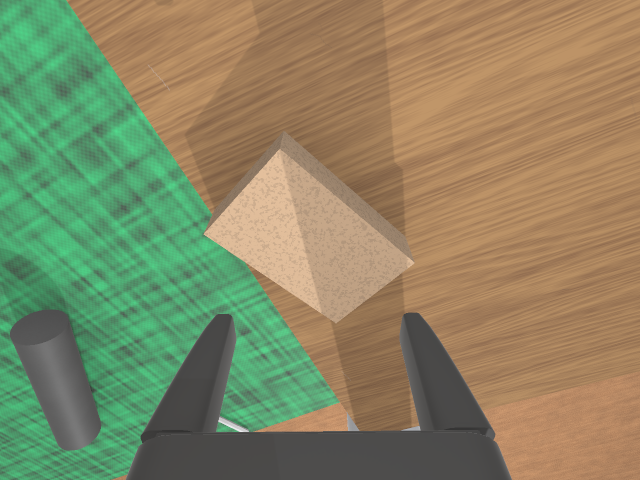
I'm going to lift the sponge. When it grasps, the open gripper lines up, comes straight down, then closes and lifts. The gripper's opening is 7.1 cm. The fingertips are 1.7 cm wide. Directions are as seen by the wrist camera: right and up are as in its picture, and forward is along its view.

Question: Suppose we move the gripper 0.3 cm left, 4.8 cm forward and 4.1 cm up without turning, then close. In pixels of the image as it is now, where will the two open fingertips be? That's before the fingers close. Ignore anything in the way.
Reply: (248, 234) and (377, 233)

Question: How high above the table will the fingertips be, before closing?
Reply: 1.1 cm

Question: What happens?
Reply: A finger hits the sponge on the way in.

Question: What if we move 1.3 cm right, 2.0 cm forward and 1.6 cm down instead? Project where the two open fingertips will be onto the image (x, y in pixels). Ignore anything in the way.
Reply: (270, 350) and (418, 349)

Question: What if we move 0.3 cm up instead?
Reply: (234, 320) and (400, 319)

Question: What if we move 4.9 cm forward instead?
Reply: (254, 307) and (382, 306)

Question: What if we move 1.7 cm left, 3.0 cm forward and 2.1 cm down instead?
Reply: (214, 355) and (354, 354)

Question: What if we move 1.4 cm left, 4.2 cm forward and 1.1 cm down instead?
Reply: (225, 329) and (357, 329)

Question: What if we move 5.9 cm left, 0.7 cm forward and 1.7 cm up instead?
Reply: (106, 286) and (266, 285)

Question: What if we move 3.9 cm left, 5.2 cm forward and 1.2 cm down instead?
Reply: (185, 327) and (311, 326)

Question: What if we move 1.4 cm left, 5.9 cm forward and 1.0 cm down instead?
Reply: (232, 322) and (355, 321)
